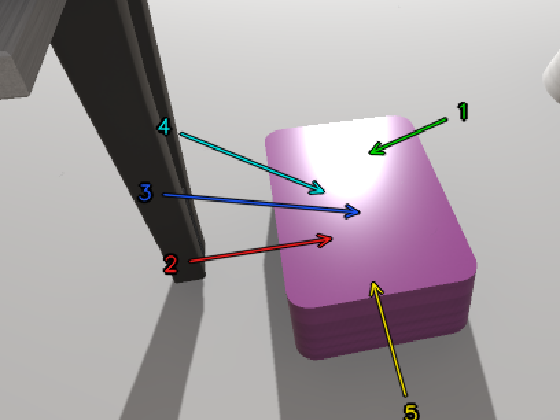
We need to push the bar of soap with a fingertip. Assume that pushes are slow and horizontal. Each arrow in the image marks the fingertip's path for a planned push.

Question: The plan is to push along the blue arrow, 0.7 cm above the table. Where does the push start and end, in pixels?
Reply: From [163, 194] to [357, 212]

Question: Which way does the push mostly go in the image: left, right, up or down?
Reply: right

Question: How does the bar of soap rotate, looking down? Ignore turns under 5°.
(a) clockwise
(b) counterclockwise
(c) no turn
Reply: a
